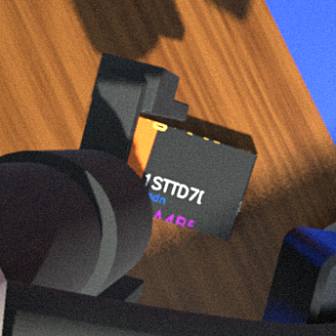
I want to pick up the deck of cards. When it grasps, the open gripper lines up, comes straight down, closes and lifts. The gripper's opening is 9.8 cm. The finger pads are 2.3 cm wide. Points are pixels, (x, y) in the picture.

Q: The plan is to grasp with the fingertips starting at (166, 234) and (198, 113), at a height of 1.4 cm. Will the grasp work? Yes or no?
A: Yes
